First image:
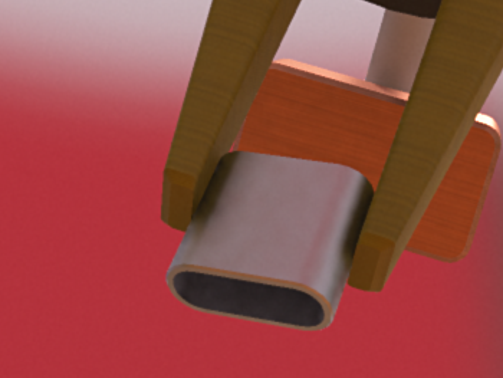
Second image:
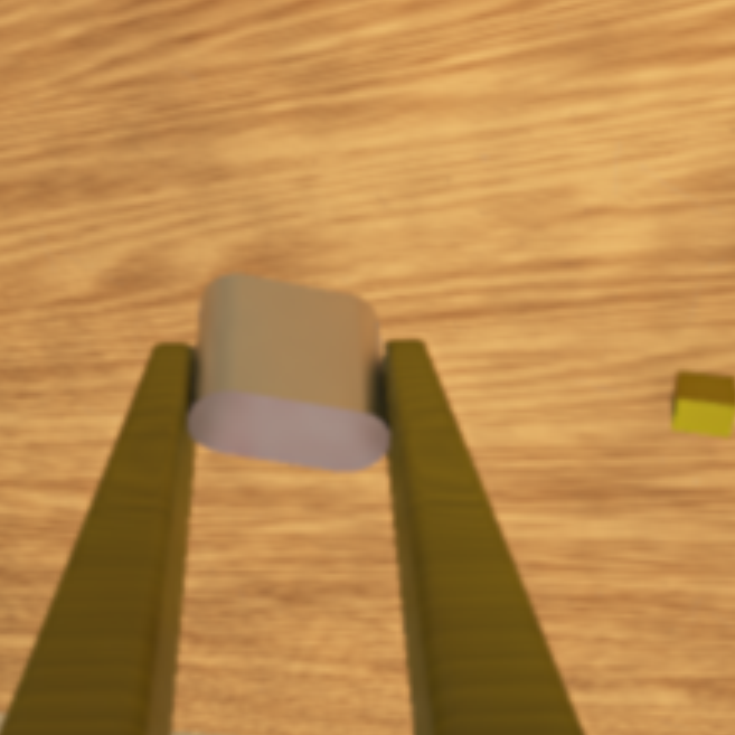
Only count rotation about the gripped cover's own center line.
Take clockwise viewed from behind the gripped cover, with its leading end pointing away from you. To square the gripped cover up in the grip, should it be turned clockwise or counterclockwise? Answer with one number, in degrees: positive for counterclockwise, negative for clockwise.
14.8
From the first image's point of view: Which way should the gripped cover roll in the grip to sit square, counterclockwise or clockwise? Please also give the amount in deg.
14.8° clockwise
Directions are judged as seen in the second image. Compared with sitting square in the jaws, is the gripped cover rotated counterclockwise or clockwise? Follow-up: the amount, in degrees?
14.8° clockwise
